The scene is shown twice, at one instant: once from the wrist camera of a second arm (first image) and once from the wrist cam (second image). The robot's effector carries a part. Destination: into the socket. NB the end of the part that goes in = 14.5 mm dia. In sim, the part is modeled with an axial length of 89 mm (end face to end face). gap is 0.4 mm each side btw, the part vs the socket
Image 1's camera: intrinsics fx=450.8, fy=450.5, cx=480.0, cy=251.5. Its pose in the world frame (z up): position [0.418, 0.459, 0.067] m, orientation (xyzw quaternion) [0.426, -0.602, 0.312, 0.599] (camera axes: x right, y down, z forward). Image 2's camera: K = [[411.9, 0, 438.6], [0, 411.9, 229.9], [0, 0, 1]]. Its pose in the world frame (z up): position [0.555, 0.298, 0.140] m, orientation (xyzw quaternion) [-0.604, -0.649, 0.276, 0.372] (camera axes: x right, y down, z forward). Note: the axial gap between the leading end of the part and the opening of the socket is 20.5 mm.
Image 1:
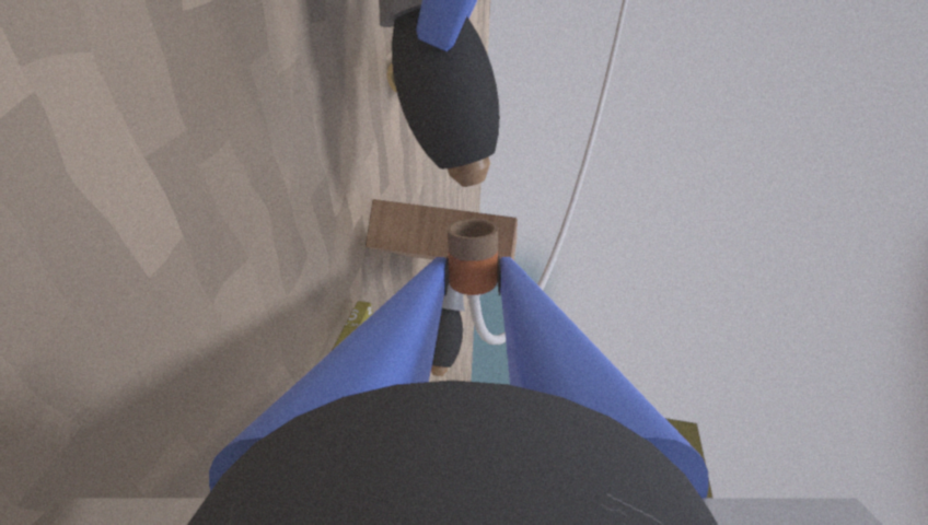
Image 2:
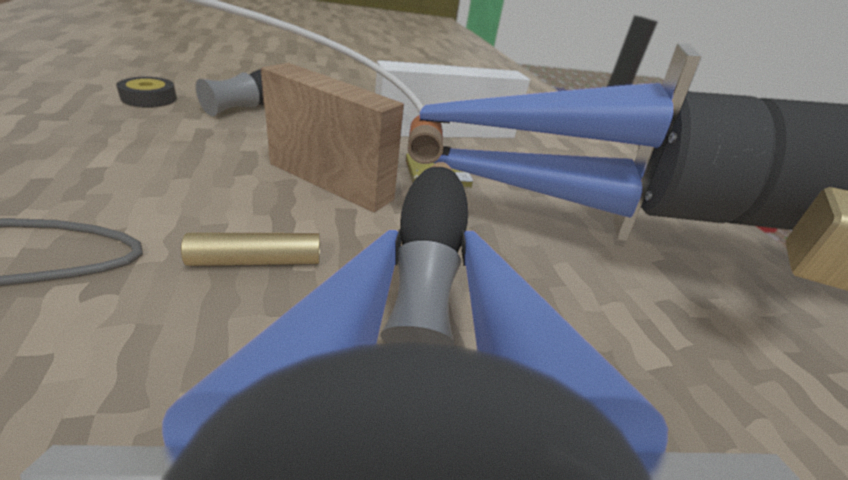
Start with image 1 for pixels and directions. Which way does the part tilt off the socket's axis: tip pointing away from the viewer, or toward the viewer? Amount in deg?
Toward, 6°

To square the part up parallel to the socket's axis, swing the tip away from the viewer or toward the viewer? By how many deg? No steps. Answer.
Away, 6°

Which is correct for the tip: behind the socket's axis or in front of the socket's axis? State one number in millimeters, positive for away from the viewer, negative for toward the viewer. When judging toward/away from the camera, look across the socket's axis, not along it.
-8.8

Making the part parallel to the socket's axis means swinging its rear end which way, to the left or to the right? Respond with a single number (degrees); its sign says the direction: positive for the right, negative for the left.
15

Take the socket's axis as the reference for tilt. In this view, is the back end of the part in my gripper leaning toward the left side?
Yes

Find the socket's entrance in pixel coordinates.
(472, 228)

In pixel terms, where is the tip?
(473, 182)

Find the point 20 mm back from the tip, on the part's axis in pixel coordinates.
(456, 123)

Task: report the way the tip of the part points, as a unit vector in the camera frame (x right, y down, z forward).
[0.27, 0.90, 0.34]

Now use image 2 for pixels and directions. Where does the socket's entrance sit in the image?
(425, 148)

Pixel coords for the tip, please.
(441, 168)

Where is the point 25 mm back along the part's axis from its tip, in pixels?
(435, 207)

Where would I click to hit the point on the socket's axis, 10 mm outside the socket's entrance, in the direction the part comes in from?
(424, 158)

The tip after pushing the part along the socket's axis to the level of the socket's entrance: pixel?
(441, 148)

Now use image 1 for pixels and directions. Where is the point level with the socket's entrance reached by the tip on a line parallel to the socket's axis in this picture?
(473, 237)

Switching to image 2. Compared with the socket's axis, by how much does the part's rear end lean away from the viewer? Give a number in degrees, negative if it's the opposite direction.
16
